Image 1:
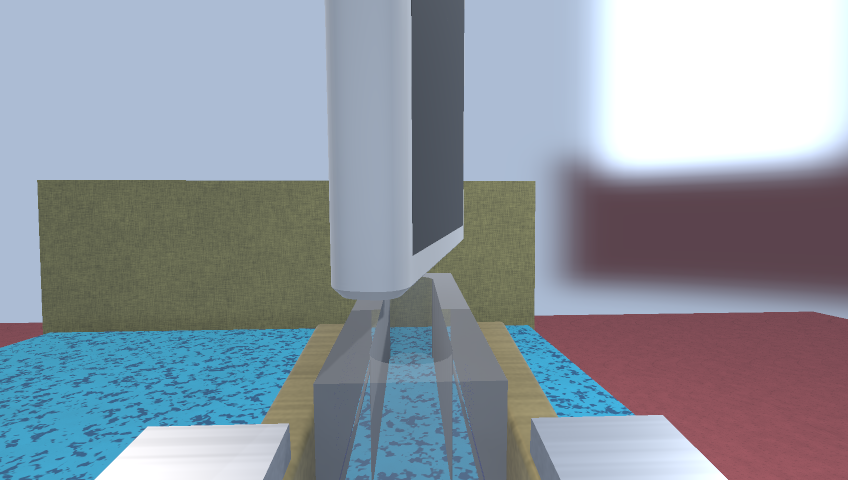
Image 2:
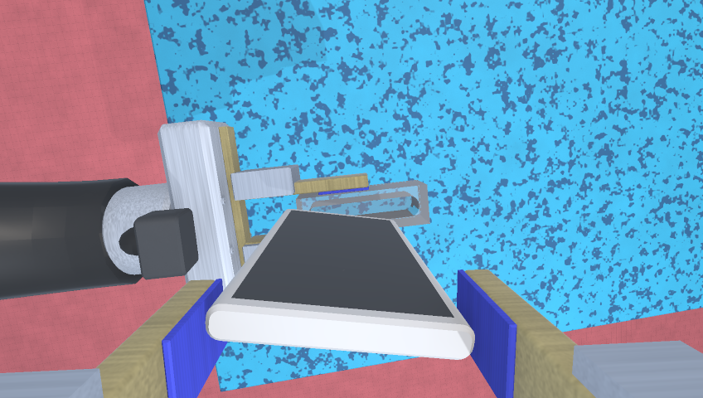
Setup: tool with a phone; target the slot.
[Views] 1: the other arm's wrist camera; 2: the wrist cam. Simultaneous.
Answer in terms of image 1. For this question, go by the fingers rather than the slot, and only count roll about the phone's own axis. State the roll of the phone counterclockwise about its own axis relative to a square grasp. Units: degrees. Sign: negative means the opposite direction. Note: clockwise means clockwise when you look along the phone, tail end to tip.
-8
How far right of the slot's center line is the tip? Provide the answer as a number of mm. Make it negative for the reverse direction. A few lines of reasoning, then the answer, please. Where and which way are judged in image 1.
Tip at [420, 260], slot at [411, 304]
Gap along the axis ≈ 13.0 mm
Pushed straight in, it lands at [420, 324]
Its miss has a component of 9.7 px right
Scale that way ≈ 4.57 px/mm
Offset = 9.7 / 4.57 = 2.1 mm
Final answer: 2.1
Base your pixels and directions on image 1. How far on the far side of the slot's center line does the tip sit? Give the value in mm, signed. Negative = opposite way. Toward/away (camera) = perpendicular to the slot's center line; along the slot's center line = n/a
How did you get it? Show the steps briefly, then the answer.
Tip at [420, 260], slot at [411, 304]
Gap along the axis ≈ 13.0 mm
Pushed straight in, it lands at [420, 324]
Its miss has a component of 19.6 px closer to the camera
Scale that way ≈ 1.21 px/mm
Offset = 19.6 / 1.21 = 16.2 mm
Final answer: -16.2
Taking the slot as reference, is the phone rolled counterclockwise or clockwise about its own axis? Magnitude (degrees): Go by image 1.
clockwise, 13 degrees
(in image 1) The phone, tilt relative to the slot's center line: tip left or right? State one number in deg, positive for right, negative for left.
0
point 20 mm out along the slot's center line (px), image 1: [410, 220]
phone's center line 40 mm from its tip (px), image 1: [420, 50]
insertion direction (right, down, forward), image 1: [0.00, 1.00, 0.10]
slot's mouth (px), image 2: [363, 211]
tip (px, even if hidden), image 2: [340, 221]
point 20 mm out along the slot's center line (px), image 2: [366, 217]
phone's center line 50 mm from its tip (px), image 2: [340, 243]
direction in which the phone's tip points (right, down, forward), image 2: [-0.05, -0.15, 0.99]
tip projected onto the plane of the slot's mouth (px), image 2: [340, 217]
